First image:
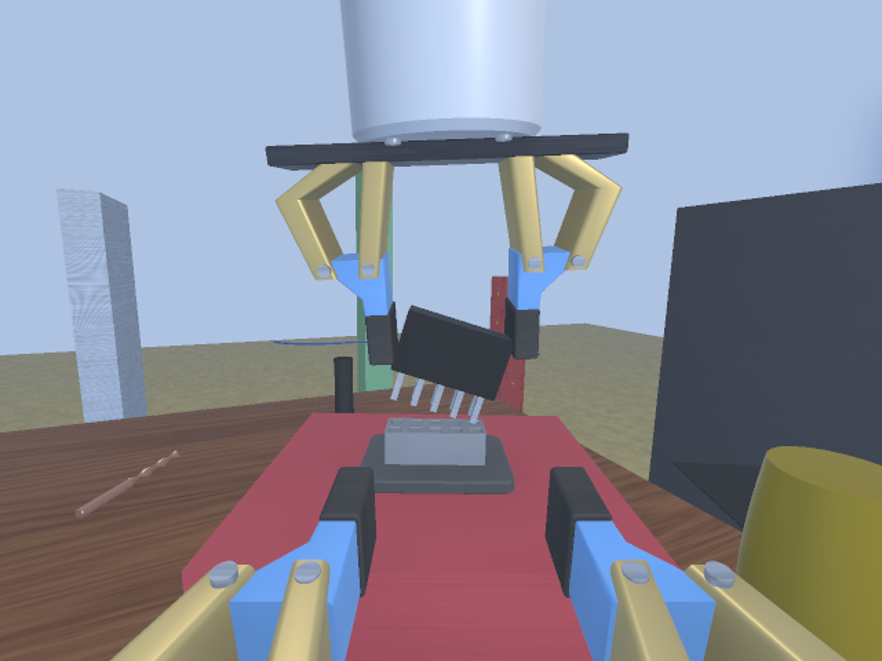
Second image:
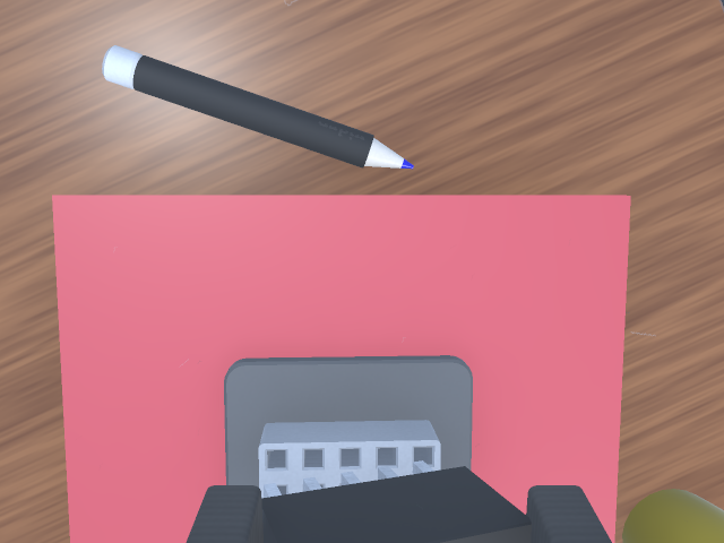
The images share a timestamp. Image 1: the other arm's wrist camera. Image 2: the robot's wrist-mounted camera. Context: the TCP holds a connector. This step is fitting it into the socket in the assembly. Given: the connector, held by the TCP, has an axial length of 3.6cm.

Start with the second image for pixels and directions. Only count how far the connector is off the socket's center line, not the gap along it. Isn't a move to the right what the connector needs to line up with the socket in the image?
Yes

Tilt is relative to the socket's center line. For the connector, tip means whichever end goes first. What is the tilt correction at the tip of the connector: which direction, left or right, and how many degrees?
Right, 17°

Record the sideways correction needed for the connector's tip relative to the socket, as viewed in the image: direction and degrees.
Right, 17°

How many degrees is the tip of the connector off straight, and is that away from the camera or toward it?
2°, toward the camera

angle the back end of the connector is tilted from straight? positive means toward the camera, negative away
-2°

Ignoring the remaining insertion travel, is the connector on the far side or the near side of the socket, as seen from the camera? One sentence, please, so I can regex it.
It is on the far side.

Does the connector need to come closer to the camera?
Yes.

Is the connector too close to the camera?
No.
